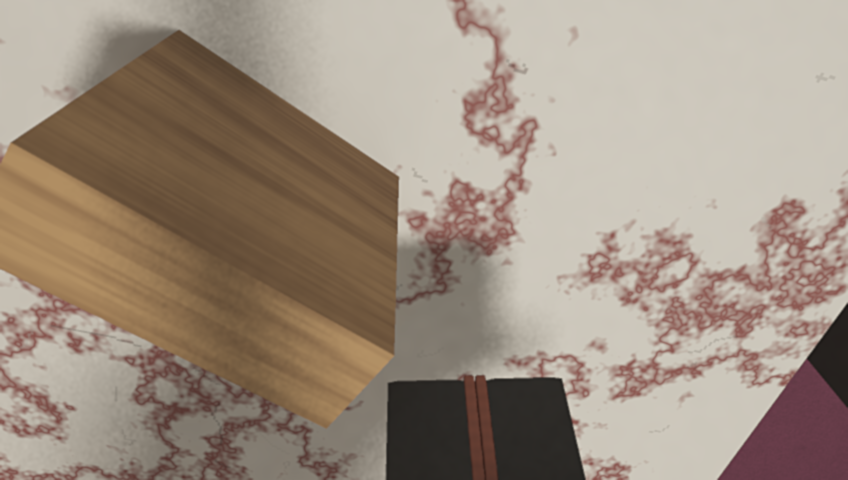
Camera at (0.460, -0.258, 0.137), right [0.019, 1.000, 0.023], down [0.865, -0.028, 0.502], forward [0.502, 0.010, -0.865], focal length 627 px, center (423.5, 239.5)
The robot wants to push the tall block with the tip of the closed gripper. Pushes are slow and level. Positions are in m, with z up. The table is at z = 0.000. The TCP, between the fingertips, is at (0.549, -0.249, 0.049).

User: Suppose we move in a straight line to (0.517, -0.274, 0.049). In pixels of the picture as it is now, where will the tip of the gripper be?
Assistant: (324, 278)

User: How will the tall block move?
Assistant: It slides, and turns counterclockwise by about 10° (seen from above).

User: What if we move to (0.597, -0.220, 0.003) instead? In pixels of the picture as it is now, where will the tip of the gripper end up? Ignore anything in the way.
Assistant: (552, 410)

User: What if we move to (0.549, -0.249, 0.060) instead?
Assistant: (477, 454)

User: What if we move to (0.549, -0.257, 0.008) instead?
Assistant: (426, 288)
